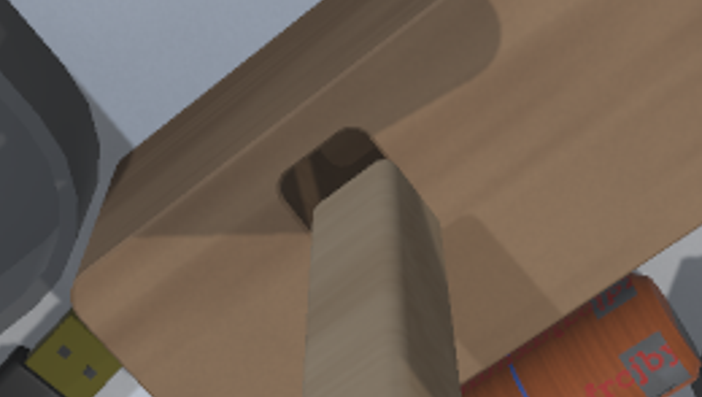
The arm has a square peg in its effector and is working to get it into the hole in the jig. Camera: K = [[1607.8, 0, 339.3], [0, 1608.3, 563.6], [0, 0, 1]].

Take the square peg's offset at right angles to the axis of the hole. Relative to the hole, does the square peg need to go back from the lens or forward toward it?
Back from the lens, 2.6 mm.
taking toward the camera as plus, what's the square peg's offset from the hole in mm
+2.6 mm
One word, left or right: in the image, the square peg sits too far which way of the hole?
right
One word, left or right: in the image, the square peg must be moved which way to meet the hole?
left
